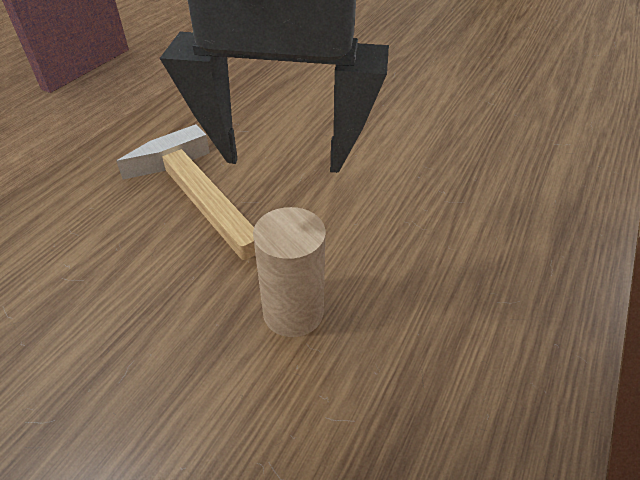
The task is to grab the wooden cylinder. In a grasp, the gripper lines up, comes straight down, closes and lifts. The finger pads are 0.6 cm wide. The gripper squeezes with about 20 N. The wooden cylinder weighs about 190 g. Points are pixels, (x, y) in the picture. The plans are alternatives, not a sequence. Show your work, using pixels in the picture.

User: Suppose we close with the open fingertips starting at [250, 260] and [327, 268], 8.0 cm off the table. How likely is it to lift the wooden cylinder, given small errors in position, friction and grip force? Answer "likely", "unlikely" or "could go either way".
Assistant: Way in: clear.
The fingers overlap it by 3.1 cm from their tips.
Width at the pads: 5.7 cm
Once gripped, the pads press on it about 10° from head-on.
Weight: about 190 g
Center of mass: [291, 275], 0.9 cm horizontally from the middle of where it's gripped
The pads can hold that.
Answer: likely

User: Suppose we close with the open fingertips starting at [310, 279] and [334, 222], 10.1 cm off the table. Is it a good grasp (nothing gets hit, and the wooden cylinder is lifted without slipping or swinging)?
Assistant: Way in: clear.
The fingers overlap it by 1.1 cm from their tips.
They meet a corner or a slope.
That's too steep for friction to hold.
Answer: No.

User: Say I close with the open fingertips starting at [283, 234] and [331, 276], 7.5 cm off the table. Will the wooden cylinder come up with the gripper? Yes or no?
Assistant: Way in: clear.
The fingers overlap it by 3.7 cm from their tips.
Width at the pads: 5.3 cm
Once gripped, the pads press on it about 15° from head-on.
Weight: about 190 g
Center of mass: [291, 275], 1.6 cm horizontally from the middle of where it's gripped
The pads can hold that.
Answer: Yes

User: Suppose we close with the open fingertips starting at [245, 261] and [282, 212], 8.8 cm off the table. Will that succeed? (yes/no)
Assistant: Way in: clear.
The fingers overlap it by 2.4 cm from their tips.
They meet a corner or a slope.
That's too steep for friction to hold.
Answer: no

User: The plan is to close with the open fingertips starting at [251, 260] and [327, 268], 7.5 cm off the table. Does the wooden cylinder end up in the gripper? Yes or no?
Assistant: Way in: clear.
The fingers overlap it by 3.7 cm from their tips.
Width at the pads: 5.9 cm
Once gripped, the pads press on it head-on.
Weight: about 190 g
Center of mass: [291, 275], 0.4 cm horizontally from the middle of where it's gripped
The pads can hold that.
Answer: Yes
